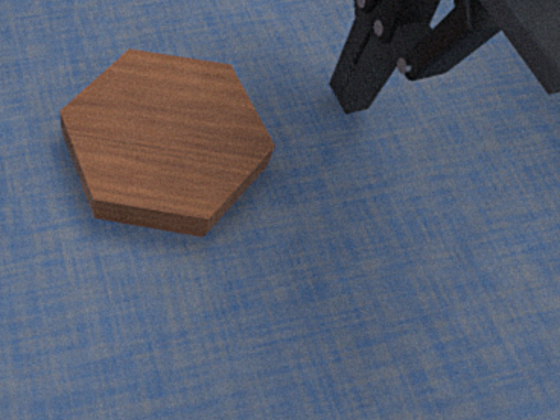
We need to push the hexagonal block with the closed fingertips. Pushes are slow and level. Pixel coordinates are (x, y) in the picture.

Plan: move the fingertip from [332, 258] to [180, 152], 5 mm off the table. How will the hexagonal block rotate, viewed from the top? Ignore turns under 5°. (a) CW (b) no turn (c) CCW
b
